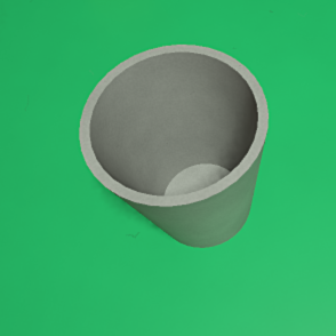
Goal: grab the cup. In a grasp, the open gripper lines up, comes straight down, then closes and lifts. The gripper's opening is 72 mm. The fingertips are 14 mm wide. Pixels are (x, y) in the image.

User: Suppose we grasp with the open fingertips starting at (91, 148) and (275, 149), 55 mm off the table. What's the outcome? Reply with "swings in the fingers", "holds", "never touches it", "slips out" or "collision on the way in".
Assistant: holds
